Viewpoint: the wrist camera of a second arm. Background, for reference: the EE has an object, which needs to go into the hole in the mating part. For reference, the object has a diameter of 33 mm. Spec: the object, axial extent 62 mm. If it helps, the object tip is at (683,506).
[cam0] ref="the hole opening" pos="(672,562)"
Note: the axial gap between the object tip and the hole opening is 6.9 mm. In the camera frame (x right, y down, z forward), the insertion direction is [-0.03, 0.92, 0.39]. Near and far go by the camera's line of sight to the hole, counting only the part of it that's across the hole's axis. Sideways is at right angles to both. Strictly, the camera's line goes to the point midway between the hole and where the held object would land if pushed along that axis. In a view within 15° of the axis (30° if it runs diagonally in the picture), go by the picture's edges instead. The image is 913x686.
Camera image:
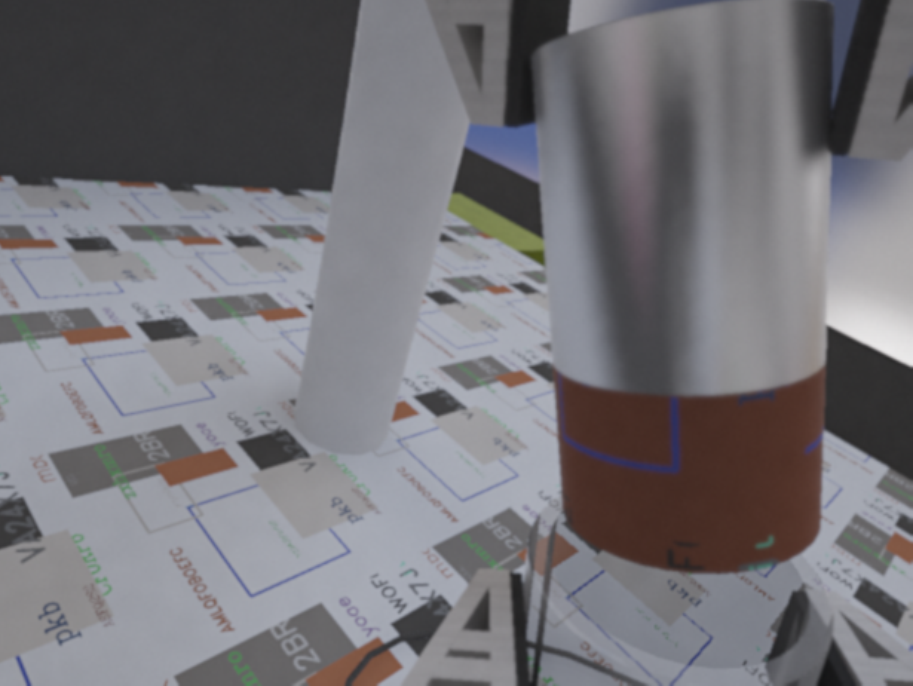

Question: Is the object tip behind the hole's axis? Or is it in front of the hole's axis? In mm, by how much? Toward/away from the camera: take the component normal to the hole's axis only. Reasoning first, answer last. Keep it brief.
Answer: Leading end at (683,506), hole at (672,562)
Gap along the axis ≈ 6.9 mm
Pushed straight in, it lands at (674,546)
Its miss has a component of 16.8 px away from the viewer
Scale that way ≈ 4.56 px/mm
Offset = 16.8 / 4.56 = 3.7 mm
=> Behind, 3.7 mm
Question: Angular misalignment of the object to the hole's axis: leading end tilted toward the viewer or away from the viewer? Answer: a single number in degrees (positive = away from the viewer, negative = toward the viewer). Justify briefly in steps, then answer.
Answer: If it were straight, the object would be seen about 55° from end-on
It's seen about 62° from end-on
Its back end leans 62 - 55 = 7° away from the viewer, so its leading end points toward the viewer
=> -7
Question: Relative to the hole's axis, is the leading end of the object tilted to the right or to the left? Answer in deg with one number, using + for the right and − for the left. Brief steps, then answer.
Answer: Leading end at (683,506)
50 mm back along its center line: (674,131)
If it were straight, that would be at (764,130)
The difference has a component of 91.2 px to the left
At about 9.27 px/mm, that's 91.2 / 9.27 = 9.8 mm
Its back end leans asin(9.8 / 50) = 11° that way, so its leading end points to the right
=> 11
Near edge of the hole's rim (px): (652,654)
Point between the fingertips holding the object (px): (670,133)
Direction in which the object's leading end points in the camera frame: [0.10, 0.97, 0.22]
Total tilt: 13 degrees
